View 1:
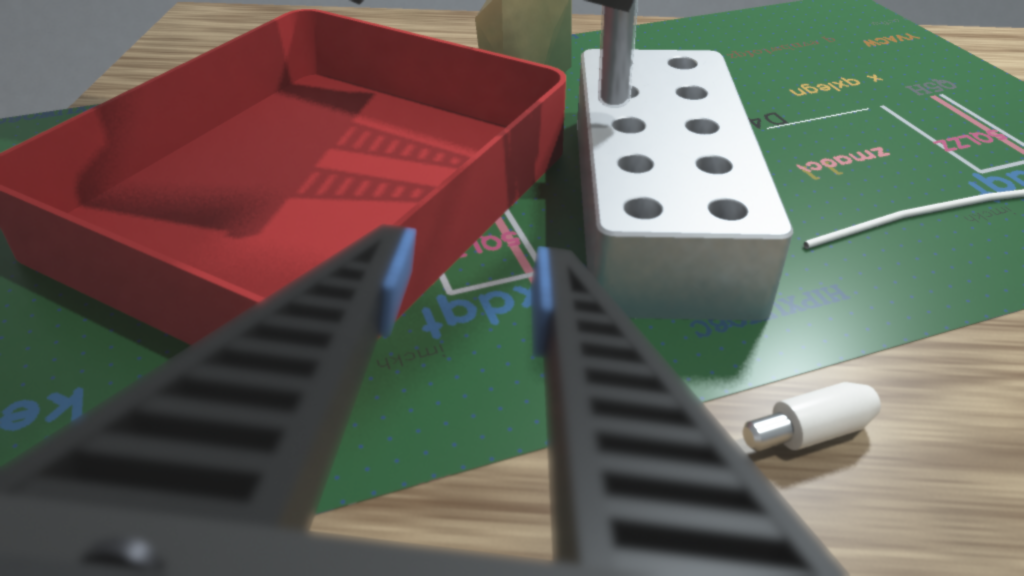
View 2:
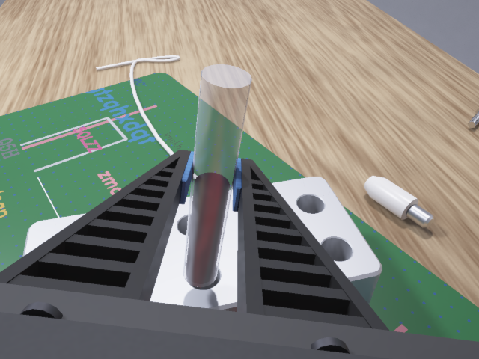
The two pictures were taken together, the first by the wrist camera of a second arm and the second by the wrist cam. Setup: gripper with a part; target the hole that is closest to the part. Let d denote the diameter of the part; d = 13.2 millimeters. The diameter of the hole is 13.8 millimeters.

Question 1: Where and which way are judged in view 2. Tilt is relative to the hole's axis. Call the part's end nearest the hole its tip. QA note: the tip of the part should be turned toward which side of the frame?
Right
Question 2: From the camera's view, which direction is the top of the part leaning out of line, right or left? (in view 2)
Right
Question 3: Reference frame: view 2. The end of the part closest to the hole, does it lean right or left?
It leans left.
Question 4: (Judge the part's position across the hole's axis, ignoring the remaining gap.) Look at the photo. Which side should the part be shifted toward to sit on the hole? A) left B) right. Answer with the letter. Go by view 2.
B
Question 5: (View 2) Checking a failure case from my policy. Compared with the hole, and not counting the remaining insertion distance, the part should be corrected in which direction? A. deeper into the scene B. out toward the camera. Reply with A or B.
A
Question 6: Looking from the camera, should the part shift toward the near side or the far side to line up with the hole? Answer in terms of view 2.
Far side
